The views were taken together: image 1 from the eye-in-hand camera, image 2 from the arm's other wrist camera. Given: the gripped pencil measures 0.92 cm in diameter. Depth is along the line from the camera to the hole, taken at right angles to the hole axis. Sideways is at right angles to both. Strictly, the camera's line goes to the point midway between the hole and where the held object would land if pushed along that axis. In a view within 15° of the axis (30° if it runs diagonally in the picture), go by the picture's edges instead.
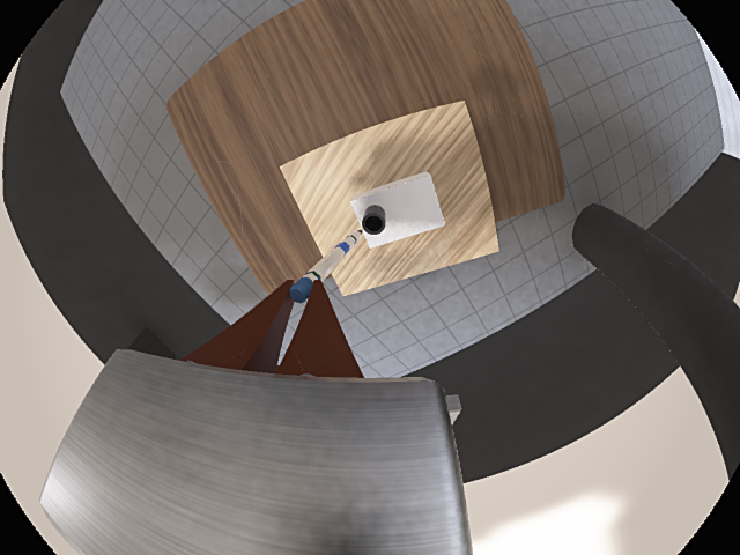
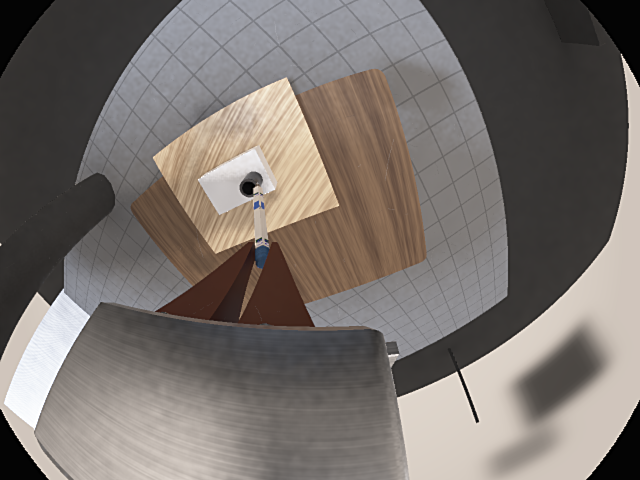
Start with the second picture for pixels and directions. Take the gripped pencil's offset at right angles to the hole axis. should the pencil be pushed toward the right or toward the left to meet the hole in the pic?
toward the left

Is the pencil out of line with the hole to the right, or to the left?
right

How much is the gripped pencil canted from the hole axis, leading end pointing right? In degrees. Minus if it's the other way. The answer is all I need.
-12

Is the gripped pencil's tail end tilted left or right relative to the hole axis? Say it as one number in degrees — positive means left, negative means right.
-12

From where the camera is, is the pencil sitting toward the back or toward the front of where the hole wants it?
front

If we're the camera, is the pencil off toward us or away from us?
toward us
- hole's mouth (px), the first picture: (373, 224)
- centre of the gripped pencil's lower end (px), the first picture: (362, 229)
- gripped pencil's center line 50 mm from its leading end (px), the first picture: (342, 249)
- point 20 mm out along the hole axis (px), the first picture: (372, 232)
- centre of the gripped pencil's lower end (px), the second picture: (257, 183)
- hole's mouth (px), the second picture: (248, 188)
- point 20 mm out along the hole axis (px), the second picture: (244, 196)
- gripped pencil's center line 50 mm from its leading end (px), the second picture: (258, 207)
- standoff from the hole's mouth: 0.7 mm
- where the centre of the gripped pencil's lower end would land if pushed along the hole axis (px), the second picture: (257, 182)
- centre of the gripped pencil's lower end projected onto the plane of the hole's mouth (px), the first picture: (362, 229)
